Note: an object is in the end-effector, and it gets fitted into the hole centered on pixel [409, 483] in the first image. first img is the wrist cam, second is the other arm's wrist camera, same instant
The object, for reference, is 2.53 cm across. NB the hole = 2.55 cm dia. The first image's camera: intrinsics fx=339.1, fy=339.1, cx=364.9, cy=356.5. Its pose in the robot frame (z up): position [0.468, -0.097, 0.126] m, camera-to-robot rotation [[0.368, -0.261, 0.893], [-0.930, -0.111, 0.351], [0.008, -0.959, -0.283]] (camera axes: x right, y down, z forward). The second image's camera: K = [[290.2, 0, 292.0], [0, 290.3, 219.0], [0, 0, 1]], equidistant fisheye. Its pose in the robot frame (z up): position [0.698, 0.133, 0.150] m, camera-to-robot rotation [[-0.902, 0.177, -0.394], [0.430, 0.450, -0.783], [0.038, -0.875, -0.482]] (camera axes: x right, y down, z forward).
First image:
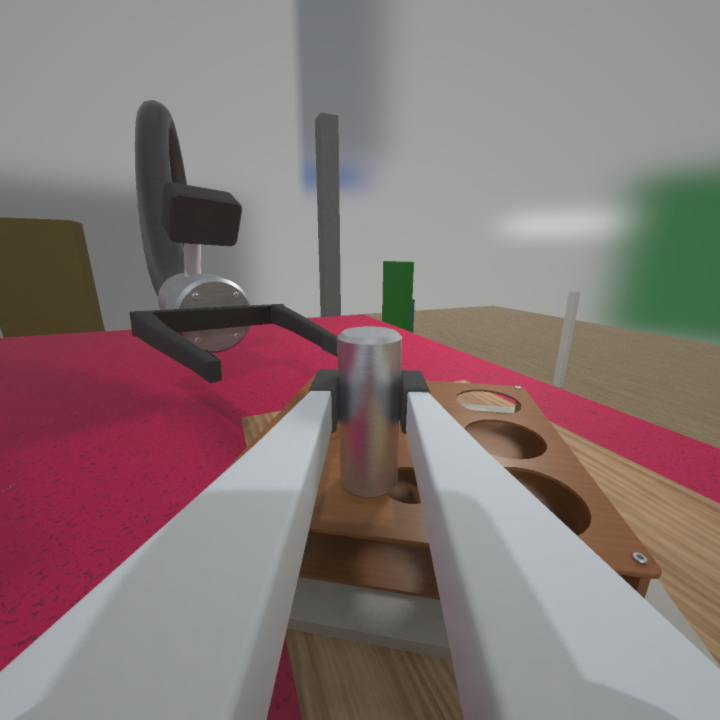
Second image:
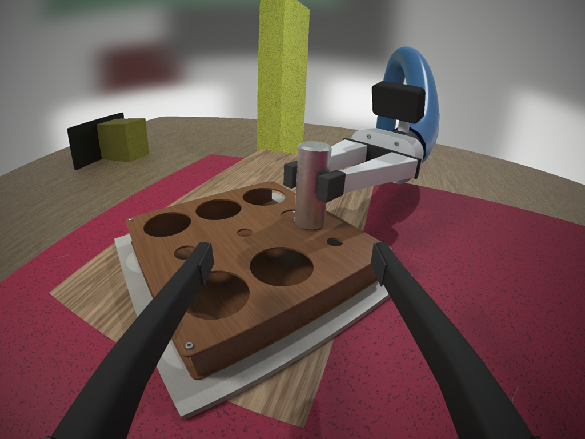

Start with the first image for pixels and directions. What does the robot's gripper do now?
Shift the object 18.0 mm right. Then slide it straight in.
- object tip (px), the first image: [368, 481]
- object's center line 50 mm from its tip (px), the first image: [369, 375]
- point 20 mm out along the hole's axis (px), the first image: [411, 443]
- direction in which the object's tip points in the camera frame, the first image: [0.00, 0.96, 0.28]
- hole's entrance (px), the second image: [294, 215]
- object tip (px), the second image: [309, 223]
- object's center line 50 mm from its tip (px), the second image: [313, 167]
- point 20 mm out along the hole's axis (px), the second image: [295, 195]
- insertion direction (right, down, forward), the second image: [-0.04, 0.88, 0.48]
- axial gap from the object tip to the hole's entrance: 0.2 mm
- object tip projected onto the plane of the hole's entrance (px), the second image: [309, 223]
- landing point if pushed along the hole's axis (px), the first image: [368, 481]
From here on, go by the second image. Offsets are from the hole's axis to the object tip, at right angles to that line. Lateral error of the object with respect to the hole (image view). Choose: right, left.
Right
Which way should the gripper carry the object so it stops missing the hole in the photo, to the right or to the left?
It should carry it to the left.
